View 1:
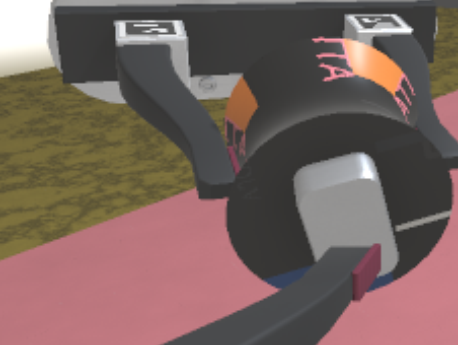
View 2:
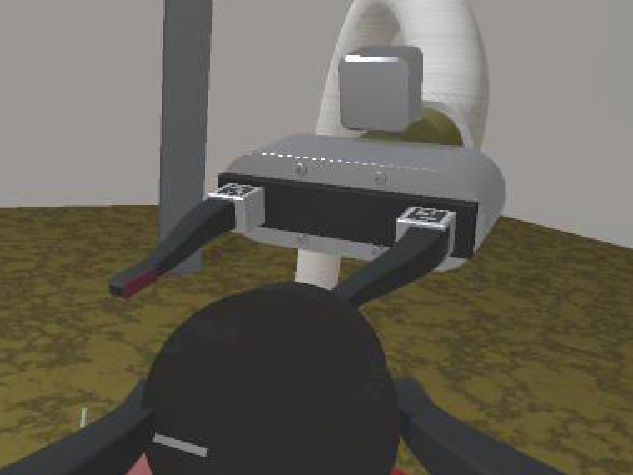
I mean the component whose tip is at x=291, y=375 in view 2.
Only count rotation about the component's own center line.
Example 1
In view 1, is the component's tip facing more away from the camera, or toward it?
toward

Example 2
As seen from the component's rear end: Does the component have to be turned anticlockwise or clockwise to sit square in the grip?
anticlockwise

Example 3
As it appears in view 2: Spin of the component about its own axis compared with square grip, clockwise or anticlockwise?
clockwise
